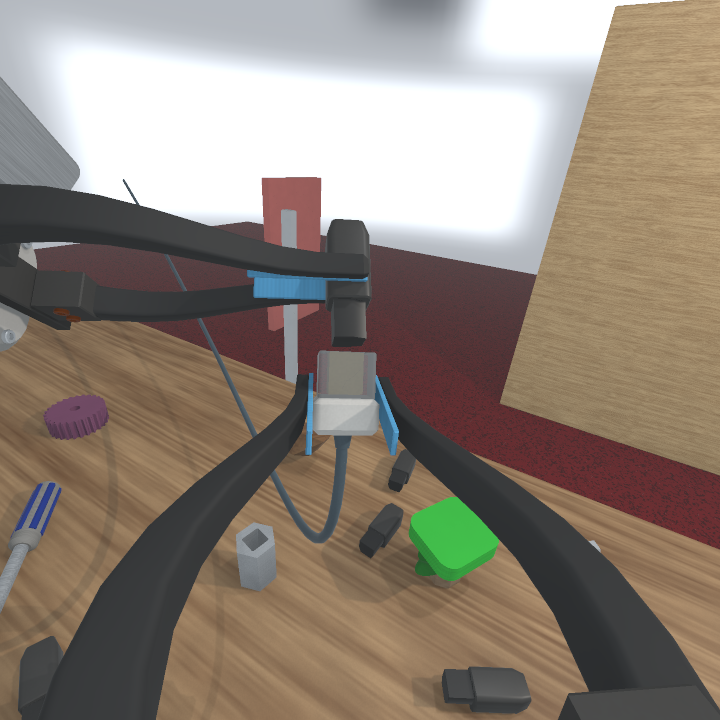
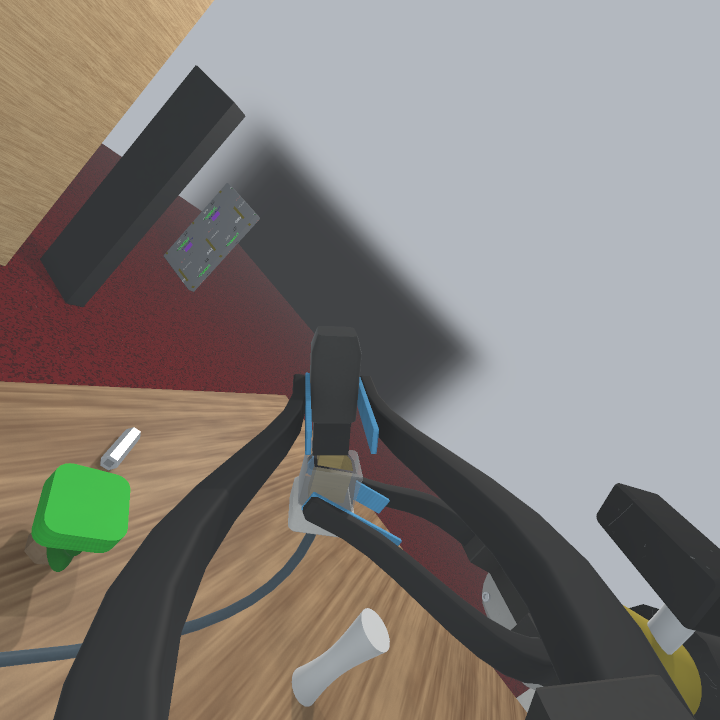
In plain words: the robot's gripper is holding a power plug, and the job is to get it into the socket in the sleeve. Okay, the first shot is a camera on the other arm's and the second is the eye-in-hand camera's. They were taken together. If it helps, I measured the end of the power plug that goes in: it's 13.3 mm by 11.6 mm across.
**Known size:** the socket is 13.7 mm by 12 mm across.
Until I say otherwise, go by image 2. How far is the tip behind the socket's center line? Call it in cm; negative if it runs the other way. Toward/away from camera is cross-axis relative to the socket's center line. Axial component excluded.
0.1
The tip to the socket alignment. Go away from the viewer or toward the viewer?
toward
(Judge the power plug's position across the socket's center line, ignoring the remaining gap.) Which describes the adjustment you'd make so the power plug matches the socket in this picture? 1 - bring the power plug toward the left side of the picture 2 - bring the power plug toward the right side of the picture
2
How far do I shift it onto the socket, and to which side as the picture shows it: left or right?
3 mm to the right
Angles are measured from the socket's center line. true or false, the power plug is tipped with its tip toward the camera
false
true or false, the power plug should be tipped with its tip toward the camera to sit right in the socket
true
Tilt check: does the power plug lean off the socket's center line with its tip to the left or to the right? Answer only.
right
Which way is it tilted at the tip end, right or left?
right
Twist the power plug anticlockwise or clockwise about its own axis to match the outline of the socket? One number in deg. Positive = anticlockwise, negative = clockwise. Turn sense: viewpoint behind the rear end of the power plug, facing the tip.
-1
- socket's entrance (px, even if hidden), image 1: [345, 352]
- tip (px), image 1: [348, 342]
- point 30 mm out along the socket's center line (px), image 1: [348, 270]
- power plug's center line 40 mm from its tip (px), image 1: [346, 243]
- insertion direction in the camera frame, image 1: [-0.03, 1.00, -0.03]
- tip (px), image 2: [329, 447]
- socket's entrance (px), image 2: [334, 459]
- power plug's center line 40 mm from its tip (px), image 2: [335, 348]
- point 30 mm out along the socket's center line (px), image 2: [355, 388]
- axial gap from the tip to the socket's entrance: 0.4 cm
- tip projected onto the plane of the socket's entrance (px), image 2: [326, 456]
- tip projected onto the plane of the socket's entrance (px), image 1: [348, 353]
